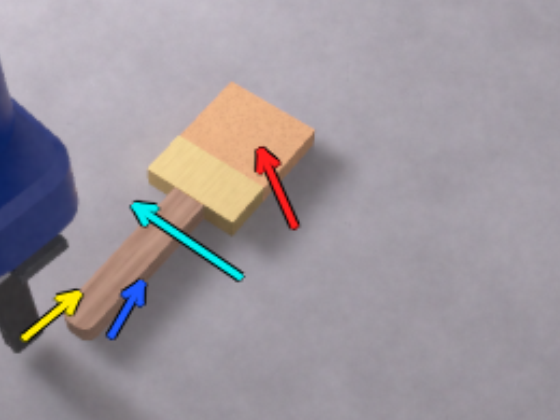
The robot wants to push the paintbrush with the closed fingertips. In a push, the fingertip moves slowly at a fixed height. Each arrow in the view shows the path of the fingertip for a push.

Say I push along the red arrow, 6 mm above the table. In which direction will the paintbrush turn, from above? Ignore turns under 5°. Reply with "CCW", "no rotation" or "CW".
CCW
